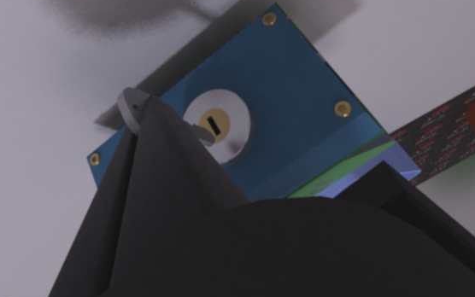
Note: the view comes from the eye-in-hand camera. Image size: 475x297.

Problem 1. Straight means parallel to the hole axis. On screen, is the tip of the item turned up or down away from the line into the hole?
up
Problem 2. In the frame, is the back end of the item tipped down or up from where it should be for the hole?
down
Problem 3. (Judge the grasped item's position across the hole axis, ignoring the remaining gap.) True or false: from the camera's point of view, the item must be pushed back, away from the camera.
True
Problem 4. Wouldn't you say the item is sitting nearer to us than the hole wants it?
Yes
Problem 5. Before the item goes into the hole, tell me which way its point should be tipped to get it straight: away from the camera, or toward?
Away
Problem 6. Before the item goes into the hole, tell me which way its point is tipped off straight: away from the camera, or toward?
Toward
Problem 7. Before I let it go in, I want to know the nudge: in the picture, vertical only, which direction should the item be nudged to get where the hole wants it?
Up
